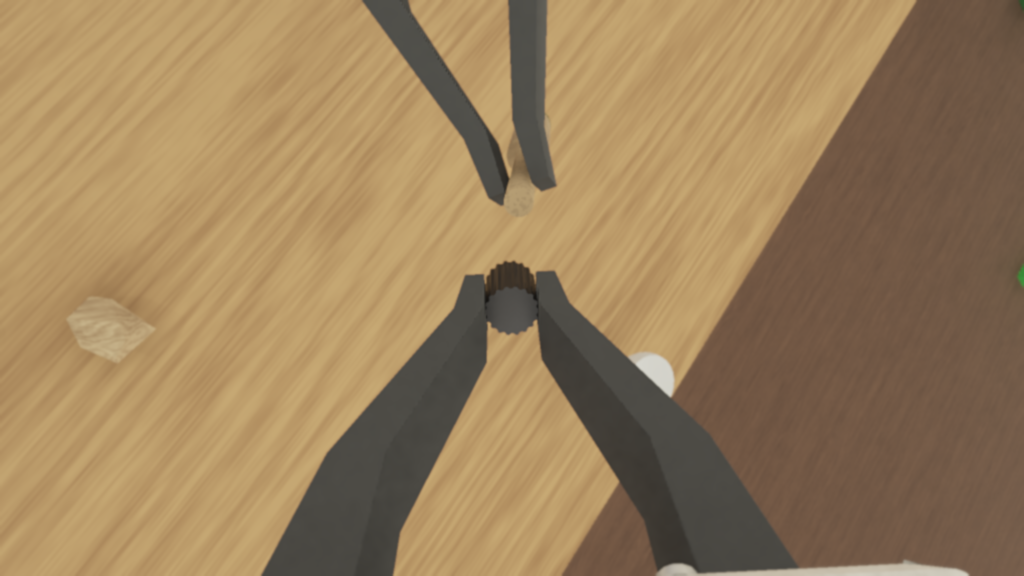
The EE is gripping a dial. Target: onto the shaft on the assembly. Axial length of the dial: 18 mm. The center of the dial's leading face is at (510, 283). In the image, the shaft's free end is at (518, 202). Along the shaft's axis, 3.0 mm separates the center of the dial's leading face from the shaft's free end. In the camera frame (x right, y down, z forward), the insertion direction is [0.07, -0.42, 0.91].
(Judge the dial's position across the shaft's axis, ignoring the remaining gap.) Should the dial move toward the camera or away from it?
toward
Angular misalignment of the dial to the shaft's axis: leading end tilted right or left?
Left
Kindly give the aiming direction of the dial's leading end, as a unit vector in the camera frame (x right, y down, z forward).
[-0.02, -0.43, 0.90]
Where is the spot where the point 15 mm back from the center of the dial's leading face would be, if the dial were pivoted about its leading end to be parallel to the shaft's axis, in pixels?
(506, 305)
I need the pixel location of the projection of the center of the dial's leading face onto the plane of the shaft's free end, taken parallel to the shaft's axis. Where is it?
(511, 279)
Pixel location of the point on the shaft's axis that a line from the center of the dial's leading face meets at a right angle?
(518, 205)
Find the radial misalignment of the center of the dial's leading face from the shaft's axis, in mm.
24.2 mm
